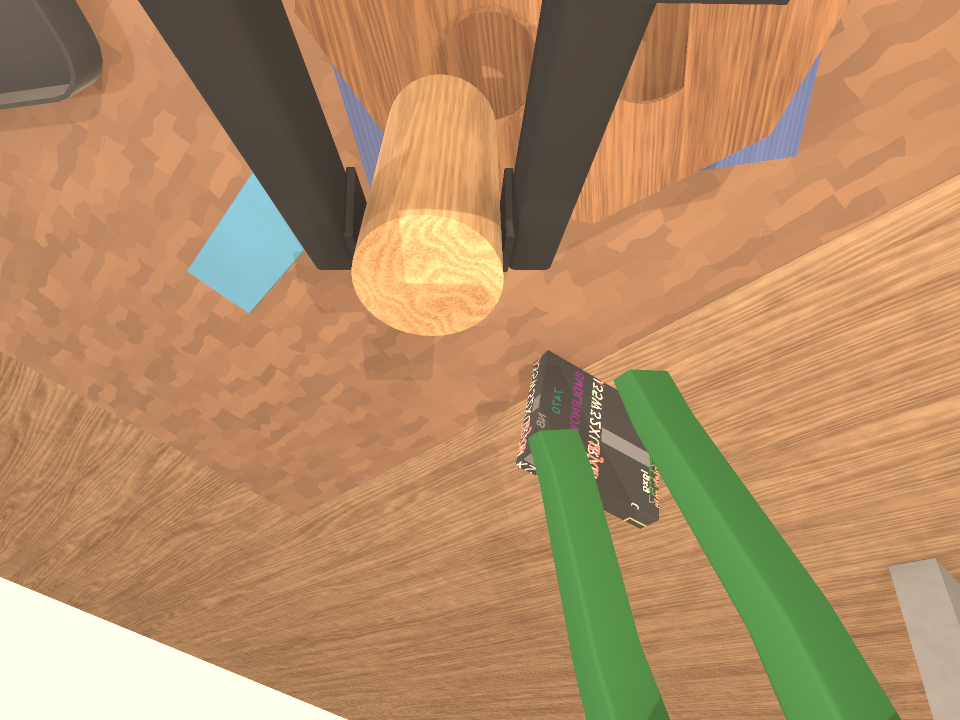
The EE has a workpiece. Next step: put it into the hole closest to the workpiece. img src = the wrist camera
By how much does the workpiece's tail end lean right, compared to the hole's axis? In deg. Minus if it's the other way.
-1

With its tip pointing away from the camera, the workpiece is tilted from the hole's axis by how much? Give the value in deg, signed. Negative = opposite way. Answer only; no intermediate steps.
-1

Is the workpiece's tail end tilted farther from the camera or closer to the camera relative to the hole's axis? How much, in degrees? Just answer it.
Farther, 1°

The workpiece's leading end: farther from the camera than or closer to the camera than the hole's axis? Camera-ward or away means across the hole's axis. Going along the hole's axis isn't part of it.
Farther
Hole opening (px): x=488, y=70
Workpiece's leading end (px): x=442, y=130
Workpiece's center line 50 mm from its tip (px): x=432, y=235
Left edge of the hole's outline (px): x=436, y=71
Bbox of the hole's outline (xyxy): [437, 12, 539, 121]
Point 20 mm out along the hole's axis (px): x=490, y=96
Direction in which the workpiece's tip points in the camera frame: [0.00, -0.72, 0.70]
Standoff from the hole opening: 25.0 mm
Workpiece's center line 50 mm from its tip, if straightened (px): x=437, y=230
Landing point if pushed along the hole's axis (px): x=444, y=96
